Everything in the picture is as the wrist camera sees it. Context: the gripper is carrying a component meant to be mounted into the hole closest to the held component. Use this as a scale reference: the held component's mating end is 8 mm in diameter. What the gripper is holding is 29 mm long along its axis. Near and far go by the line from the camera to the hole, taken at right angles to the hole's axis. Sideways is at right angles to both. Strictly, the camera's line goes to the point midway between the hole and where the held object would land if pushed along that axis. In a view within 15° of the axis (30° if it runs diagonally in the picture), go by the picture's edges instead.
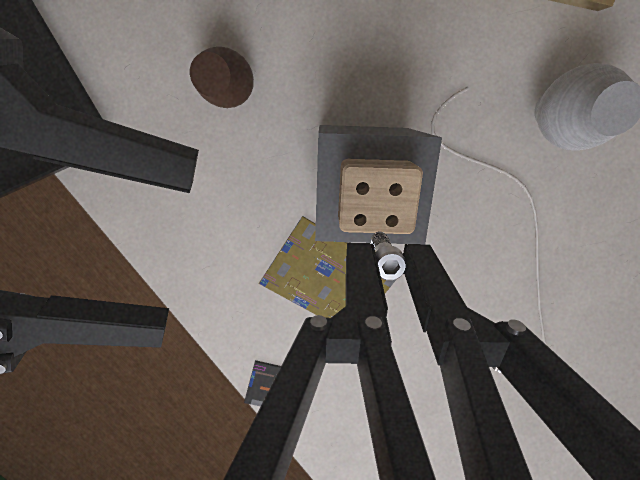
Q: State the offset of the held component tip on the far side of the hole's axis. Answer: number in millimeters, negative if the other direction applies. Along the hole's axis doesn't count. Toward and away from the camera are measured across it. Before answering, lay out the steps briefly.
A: Tip at [379, 239], hole at [362, 188]
Gap along the axis ≈ 72.1 mm
Pushed straight in, it lands at [362, 198]
Its miss has a component of 9.1 px farther from the camera
Scale that way ≈ 1.49 px/mm
Offset = 9.1 / 1.49 = 6.1 mm
Final answer: 6.1
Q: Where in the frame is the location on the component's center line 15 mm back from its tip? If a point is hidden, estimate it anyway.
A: [384, 252]
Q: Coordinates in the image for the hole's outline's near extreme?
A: [360, 182]
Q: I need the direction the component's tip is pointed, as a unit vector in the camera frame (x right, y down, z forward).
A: [0.01, -0.37, 0.93]
